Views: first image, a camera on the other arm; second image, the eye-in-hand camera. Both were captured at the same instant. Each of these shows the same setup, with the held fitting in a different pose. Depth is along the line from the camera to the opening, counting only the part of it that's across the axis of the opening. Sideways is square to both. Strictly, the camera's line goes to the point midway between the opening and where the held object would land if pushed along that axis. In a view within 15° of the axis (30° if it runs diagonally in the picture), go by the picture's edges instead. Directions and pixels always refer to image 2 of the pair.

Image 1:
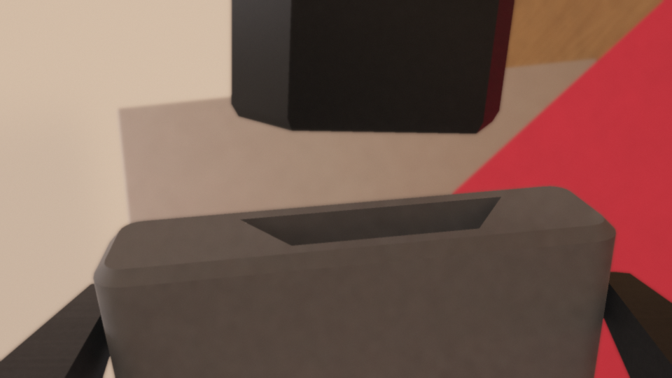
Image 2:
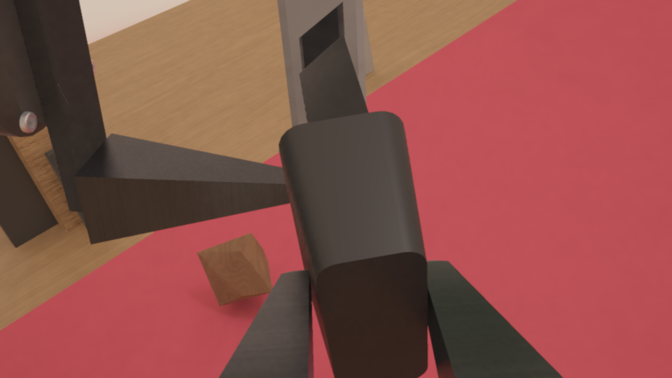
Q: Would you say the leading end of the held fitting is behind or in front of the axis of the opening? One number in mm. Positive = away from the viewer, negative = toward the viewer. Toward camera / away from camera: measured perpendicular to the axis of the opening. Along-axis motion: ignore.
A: 0.0

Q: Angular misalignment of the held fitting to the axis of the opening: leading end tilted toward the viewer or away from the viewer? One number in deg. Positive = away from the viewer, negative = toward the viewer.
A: -6

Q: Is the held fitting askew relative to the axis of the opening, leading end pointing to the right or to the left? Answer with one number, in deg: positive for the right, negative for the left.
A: -4

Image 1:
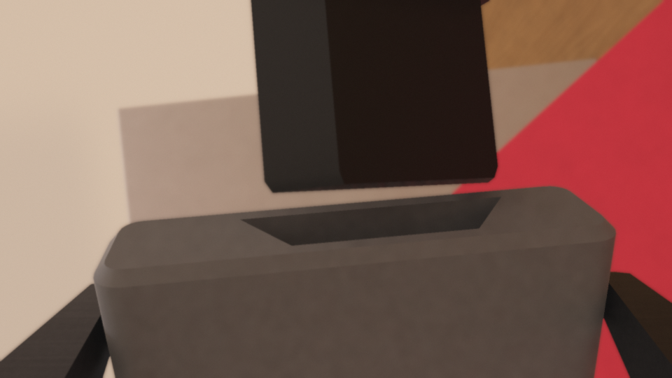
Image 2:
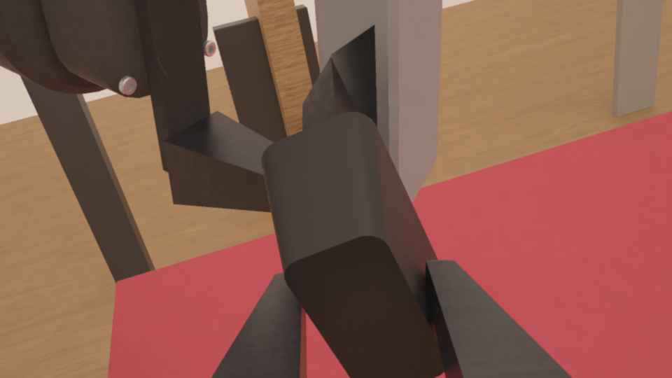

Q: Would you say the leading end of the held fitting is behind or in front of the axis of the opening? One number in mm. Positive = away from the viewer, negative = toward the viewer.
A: +2.9

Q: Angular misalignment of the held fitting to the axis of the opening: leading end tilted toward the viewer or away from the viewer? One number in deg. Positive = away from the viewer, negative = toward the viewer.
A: +17

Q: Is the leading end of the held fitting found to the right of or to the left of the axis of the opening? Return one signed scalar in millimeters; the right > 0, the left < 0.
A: +2.5

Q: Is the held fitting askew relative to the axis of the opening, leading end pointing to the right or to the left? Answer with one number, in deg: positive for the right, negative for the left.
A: -21

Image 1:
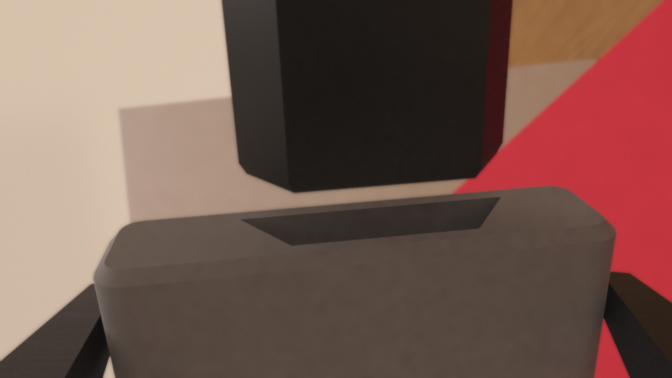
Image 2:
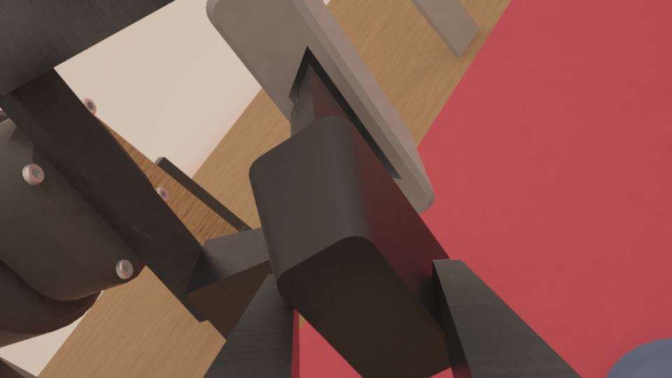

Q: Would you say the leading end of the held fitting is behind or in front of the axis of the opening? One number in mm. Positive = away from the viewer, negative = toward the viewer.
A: +0.1

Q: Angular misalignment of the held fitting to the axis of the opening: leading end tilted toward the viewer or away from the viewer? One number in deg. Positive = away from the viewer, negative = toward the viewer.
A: 0

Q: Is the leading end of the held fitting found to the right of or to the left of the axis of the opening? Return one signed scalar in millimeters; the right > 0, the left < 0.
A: 0.0

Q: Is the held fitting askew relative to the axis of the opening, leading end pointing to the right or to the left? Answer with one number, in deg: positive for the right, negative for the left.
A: 0

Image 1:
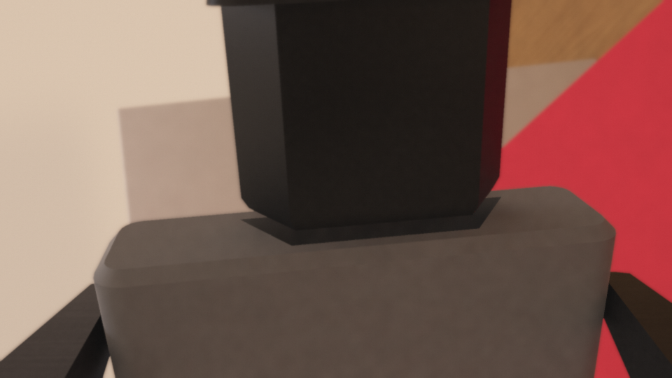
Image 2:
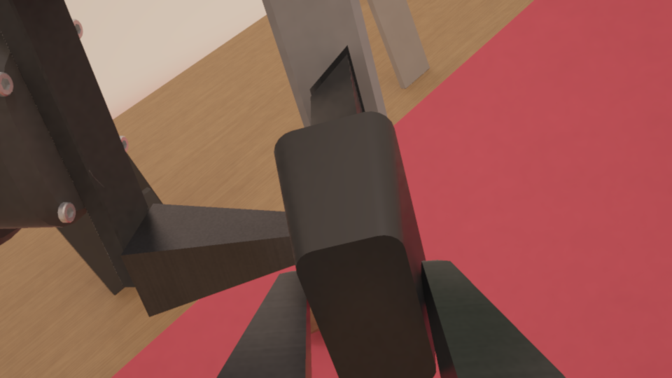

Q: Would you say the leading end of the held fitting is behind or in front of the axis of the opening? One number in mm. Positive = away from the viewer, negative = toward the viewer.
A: -0.1

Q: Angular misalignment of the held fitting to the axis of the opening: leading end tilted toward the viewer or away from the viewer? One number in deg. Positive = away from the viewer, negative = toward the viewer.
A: 0

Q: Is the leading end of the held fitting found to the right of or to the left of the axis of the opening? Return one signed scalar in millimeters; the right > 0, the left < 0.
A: -0.2

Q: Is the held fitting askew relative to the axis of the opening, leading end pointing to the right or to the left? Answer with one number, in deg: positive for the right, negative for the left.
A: 0

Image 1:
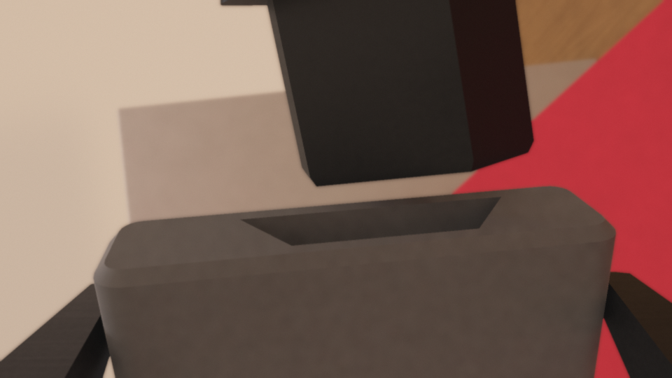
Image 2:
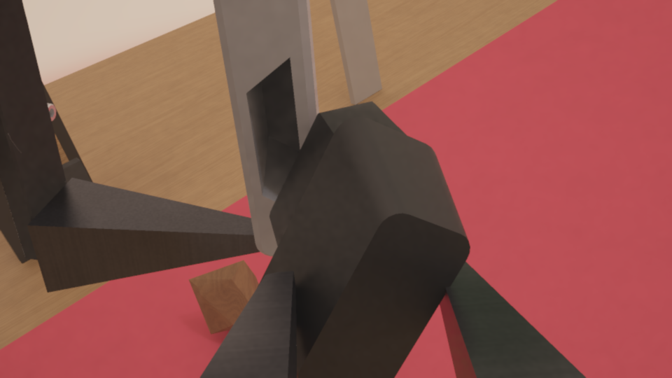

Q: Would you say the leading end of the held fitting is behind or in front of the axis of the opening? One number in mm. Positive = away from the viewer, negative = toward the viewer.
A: +3.4

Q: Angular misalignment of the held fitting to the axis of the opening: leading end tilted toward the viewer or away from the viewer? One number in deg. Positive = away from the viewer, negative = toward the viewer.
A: +9

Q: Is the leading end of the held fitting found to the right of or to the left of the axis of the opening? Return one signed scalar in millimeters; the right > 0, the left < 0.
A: +7.4

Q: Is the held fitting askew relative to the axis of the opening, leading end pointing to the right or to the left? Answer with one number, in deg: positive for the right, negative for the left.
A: -10
